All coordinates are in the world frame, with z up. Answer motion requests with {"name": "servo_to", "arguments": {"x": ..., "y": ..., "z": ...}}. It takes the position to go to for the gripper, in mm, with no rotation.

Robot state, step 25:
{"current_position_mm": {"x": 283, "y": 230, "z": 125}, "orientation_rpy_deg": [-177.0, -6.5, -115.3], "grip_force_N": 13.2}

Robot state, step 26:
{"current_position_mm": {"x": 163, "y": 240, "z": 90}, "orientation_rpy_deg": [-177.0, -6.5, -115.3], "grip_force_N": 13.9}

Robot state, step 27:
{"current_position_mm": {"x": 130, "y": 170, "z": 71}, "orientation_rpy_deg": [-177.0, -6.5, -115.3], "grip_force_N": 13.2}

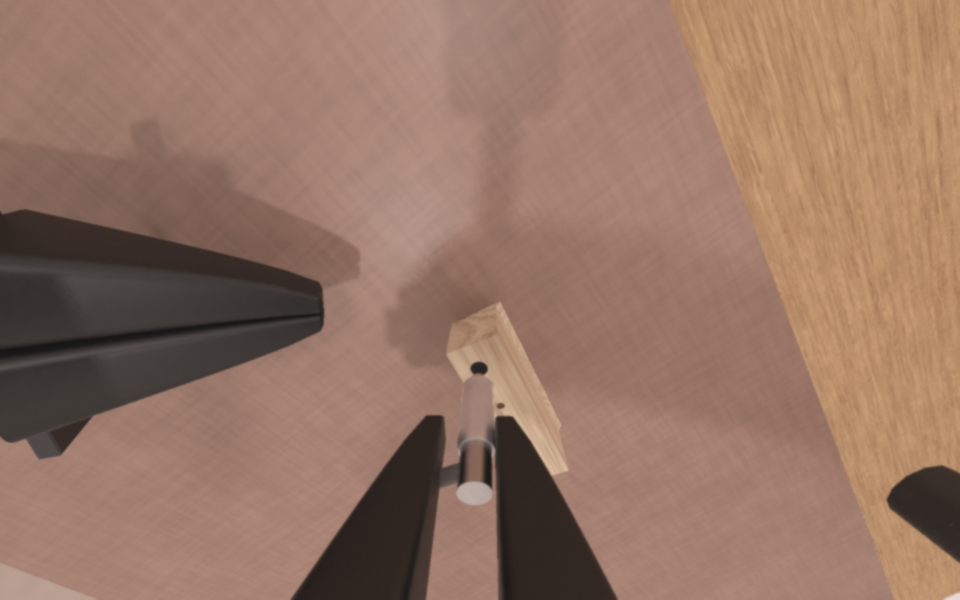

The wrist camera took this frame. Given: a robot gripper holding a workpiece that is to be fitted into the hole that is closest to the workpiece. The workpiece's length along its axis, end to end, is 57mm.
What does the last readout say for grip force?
13.2 N
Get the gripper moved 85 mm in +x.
{"name": "servo_to", "arguments": {"x": 215, "y": 170, "z": 71}}
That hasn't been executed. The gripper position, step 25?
{"x": 283, "y": 230, "z": 125}
